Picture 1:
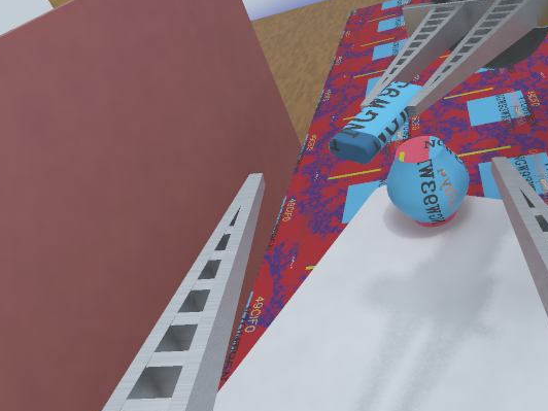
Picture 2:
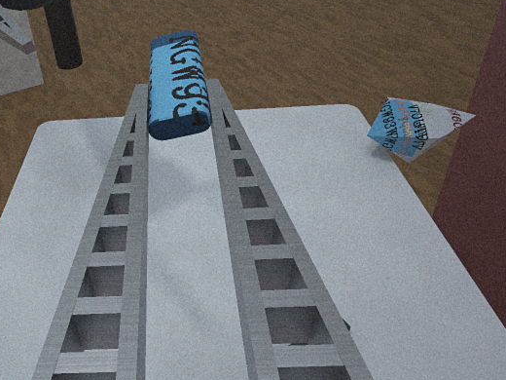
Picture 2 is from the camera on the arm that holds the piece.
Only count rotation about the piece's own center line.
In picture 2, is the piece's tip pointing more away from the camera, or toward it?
away
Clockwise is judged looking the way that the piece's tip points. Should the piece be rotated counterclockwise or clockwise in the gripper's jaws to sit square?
clockwise
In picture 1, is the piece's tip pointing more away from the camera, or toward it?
toward
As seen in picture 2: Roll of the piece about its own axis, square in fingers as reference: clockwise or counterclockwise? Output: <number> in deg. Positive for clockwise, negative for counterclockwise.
-11
